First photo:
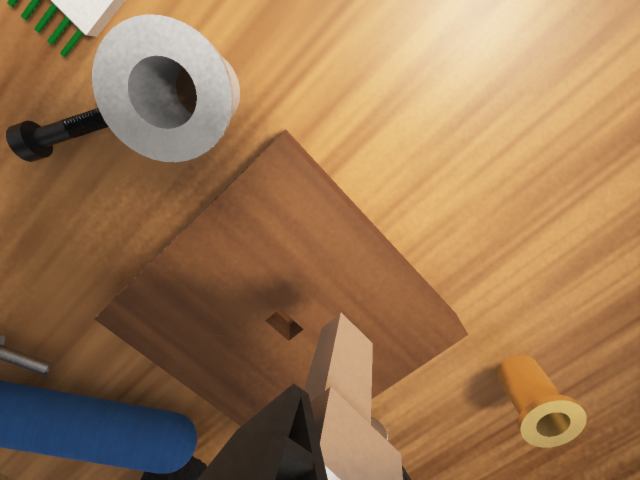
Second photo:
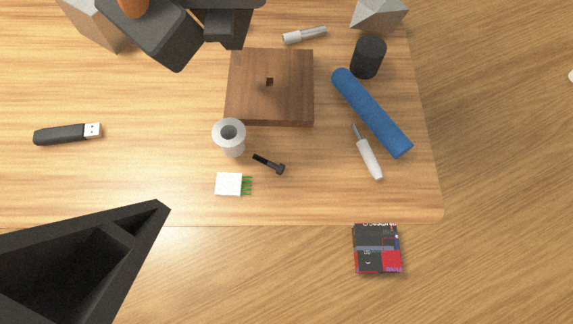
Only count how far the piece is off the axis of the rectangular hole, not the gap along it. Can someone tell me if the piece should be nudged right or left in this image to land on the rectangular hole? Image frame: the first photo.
It should be nudged left.
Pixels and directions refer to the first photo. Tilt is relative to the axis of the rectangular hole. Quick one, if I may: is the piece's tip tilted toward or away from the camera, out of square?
Away
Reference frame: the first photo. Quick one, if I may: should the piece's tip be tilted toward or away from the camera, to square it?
Toward
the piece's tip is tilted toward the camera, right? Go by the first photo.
no
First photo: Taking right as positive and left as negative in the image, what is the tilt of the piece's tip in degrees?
8.6°
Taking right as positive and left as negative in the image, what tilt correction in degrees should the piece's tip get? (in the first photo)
-8.6°
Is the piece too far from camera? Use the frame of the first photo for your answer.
No
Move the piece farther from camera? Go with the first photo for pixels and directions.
Yes
